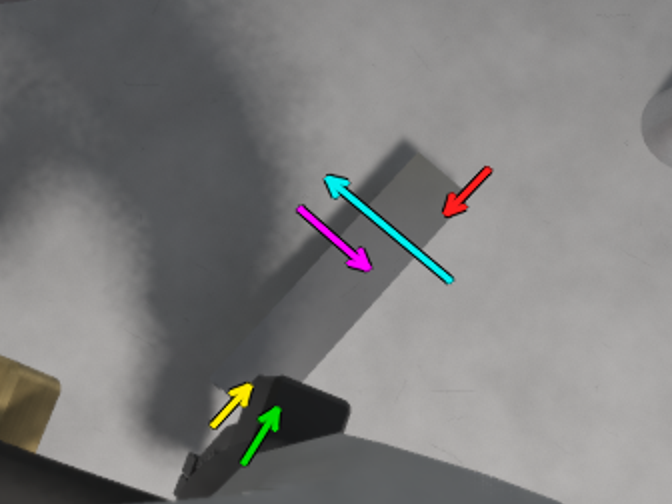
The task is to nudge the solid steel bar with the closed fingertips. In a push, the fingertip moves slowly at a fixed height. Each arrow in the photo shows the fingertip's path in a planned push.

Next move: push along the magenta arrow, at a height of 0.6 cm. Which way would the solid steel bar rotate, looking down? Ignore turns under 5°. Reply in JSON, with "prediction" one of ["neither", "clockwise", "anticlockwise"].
{"prediction": "clockwise"}
